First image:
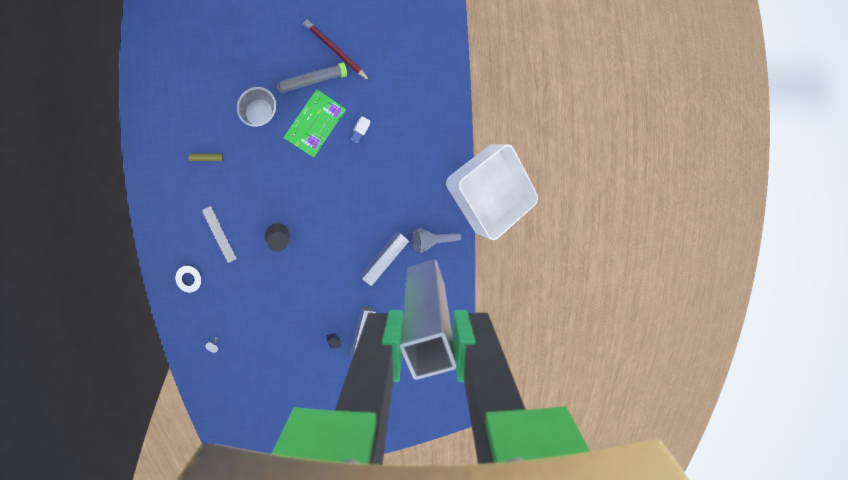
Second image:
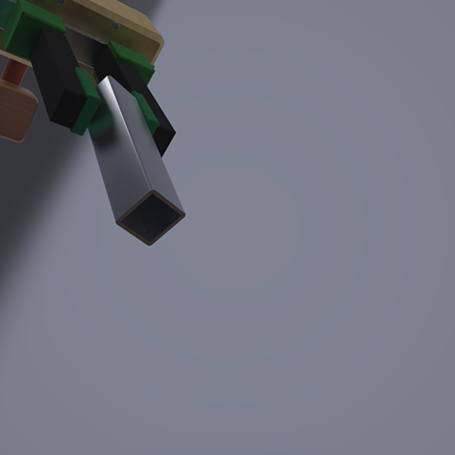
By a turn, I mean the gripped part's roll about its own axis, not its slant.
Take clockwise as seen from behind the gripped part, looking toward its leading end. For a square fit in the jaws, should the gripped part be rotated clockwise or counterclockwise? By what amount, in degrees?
Clockwise, 18 degrees
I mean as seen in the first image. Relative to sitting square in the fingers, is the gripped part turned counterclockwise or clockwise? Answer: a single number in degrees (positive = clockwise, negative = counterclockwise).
-18
